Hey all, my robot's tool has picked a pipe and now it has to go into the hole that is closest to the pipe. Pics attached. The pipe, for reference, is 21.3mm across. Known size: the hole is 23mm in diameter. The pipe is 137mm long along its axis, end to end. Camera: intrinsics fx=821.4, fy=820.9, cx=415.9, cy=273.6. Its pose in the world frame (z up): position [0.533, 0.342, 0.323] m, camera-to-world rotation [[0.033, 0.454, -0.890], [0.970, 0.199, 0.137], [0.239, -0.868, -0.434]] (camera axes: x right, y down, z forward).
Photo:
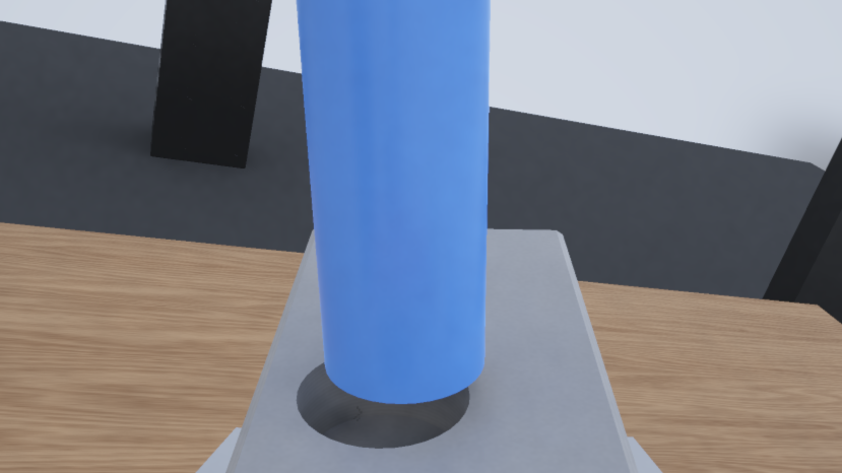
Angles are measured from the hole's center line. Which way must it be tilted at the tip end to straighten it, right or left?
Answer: left
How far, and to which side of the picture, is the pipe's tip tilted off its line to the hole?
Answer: 1.5° to the right
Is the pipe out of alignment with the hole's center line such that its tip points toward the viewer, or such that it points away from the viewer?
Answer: Toward
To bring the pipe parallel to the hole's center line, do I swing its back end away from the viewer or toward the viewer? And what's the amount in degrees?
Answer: Toward, 1.6°
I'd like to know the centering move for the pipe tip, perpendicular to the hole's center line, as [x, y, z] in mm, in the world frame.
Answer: [2.2, -2.8, -0.7]
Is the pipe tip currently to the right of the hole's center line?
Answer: Yes
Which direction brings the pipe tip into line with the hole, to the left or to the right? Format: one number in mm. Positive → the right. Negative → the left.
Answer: -3
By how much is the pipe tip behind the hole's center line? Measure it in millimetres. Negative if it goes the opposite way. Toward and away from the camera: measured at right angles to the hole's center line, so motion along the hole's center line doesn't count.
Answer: +2
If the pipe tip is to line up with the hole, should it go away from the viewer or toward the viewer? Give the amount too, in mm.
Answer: Toward, 2 mm
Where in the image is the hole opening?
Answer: [383, 393]
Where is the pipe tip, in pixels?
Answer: [404, 358]
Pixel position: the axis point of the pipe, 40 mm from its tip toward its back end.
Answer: [395, 53]
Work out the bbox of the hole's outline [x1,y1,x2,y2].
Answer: [296, 348, 469, 448]
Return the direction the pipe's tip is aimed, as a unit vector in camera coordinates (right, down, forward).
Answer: [0.02, 0.91, 0.42]
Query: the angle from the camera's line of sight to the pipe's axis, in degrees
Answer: 59.1°
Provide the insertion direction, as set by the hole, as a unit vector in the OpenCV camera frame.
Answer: [-0.01, 0.89, 0.45]
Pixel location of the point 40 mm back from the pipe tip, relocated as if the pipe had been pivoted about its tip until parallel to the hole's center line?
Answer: [404, 55]
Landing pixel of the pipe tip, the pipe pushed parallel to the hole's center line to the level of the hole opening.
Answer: [404, 383]
